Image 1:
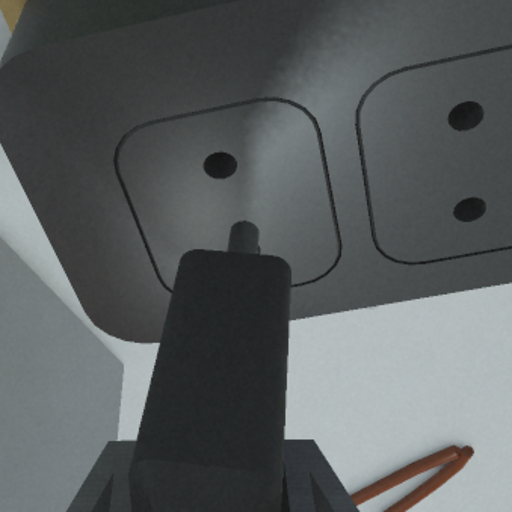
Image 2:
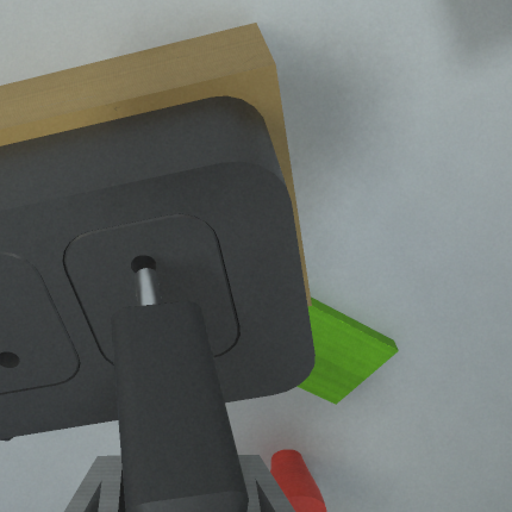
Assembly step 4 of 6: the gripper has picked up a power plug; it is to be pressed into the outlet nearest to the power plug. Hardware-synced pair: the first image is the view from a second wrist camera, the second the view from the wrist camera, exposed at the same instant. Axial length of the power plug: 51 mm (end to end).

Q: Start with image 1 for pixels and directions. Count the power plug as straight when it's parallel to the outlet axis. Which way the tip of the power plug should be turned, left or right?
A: It should be turned to the left.
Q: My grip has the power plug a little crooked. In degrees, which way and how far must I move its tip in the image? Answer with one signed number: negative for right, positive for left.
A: 8°
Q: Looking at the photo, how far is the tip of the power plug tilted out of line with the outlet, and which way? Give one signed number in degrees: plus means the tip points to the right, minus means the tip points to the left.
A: 8°
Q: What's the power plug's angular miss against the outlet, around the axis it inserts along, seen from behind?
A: 13 degrees clockwise
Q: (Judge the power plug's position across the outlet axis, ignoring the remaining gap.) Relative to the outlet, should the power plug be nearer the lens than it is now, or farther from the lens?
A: Nearer
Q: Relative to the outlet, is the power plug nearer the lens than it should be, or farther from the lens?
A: Farther
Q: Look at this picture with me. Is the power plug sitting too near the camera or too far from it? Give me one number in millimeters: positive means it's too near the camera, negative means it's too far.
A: -5.7 mm
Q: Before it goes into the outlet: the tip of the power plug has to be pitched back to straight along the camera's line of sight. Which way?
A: Toward the lens
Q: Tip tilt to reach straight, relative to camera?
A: 5° toward the camera.
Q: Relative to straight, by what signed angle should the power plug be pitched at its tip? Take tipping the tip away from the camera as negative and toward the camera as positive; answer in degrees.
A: +5°
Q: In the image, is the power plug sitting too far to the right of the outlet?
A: Yes
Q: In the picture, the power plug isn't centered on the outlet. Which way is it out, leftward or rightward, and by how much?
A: Rightward, 0.8 mm
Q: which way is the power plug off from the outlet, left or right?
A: right
